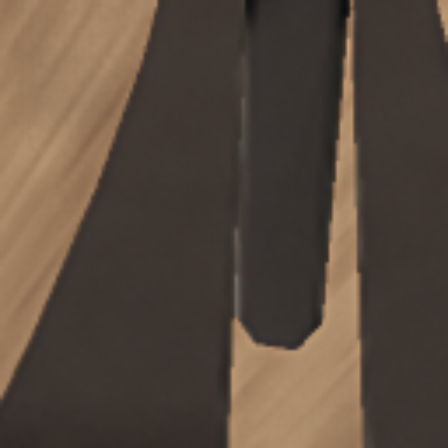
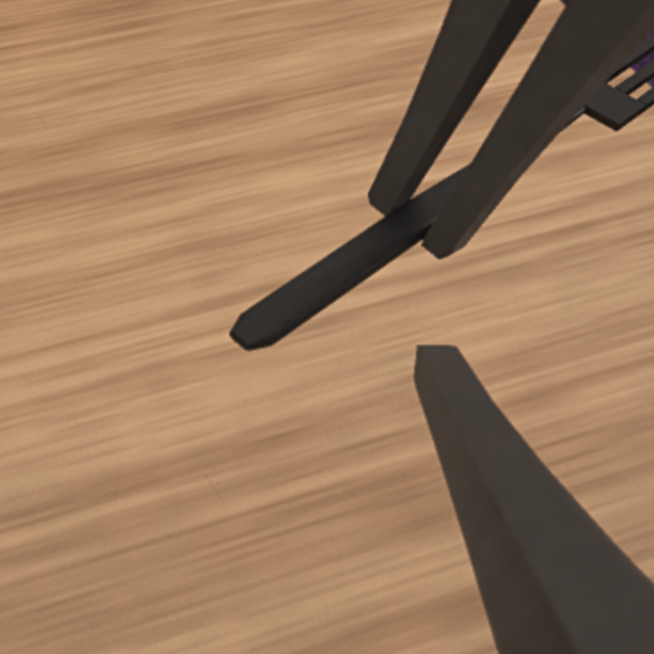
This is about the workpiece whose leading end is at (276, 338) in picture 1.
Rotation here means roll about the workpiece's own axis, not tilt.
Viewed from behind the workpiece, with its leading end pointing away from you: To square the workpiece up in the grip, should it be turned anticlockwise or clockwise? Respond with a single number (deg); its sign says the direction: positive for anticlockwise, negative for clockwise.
+9
